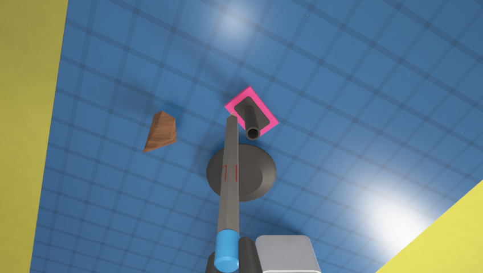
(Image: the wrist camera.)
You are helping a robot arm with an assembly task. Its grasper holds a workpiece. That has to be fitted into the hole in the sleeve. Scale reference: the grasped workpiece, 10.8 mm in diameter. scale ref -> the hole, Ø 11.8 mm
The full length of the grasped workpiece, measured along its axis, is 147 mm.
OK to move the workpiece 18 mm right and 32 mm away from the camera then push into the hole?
No. Tilt the workpiece's rear end 5° toward the camera, pivoting on its leading end. Then make that move, and guide it straight in.
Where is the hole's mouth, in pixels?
(253, 133)
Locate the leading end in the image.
(232, 112)
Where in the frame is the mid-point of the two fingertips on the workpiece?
(231, 248)
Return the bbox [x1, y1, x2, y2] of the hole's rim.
[247, 128, 258, 138]
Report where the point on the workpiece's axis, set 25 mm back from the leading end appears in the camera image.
(232, 125)
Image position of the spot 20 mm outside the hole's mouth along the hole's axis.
(254, 142)
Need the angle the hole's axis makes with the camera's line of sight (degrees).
26°
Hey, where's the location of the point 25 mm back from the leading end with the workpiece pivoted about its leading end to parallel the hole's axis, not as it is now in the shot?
(232, 123)
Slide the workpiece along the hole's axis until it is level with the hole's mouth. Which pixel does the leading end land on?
(232, 106)
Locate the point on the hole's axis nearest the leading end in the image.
(254, 140)
